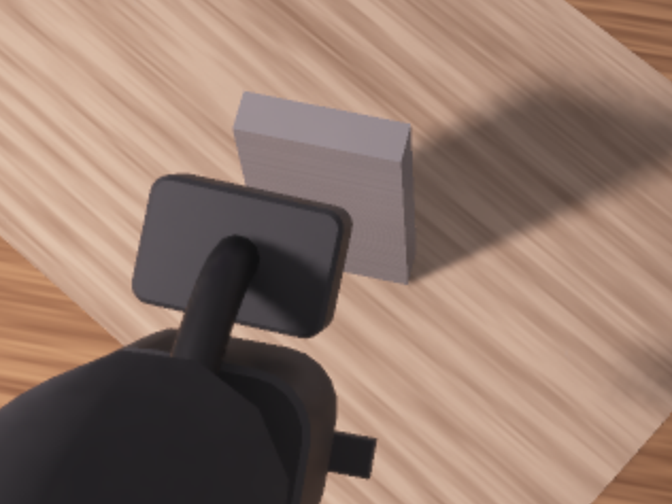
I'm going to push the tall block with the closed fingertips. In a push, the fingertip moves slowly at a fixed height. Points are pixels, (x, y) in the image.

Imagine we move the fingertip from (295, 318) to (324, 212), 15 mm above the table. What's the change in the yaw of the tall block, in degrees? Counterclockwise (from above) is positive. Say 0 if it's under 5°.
-38
